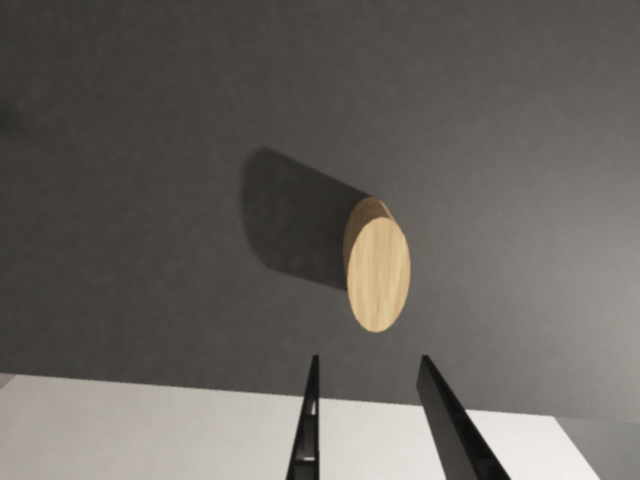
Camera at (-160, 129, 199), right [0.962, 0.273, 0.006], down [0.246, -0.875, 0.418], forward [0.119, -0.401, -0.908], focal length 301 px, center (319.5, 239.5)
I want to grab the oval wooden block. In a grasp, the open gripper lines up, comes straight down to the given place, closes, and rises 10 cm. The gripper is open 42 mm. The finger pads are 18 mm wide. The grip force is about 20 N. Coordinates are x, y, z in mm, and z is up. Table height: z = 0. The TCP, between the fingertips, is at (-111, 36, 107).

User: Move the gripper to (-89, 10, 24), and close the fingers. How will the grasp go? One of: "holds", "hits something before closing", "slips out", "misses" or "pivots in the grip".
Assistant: holds

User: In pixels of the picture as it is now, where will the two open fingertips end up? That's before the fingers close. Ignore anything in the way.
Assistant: (339, 307) and (397, 307)
